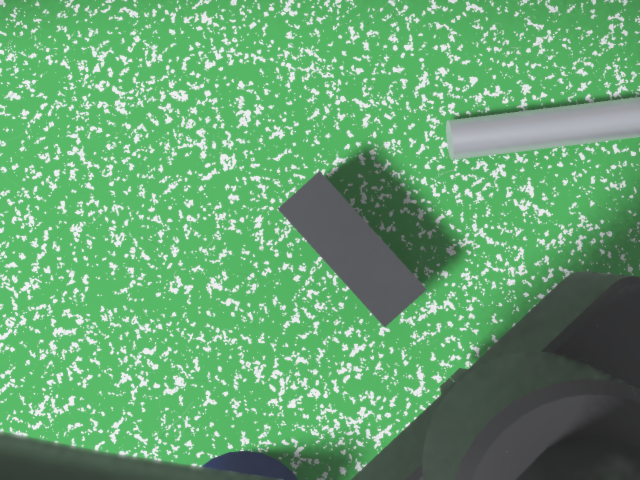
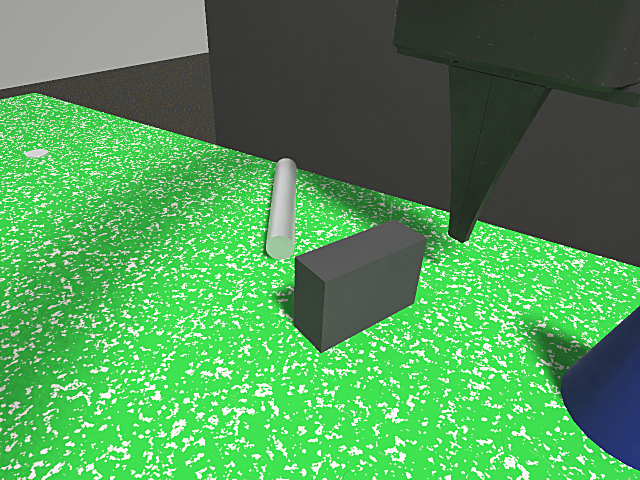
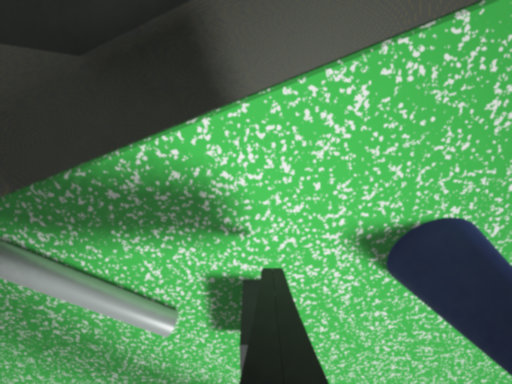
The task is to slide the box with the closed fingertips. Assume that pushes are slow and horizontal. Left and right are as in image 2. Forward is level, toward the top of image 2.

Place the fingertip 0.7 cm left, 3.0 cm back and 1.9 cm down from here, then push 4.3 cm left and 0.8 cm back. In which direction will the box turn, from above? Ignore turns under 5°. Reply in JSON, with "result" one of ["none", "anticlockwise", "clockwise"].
{"result": "anticlockwise"}
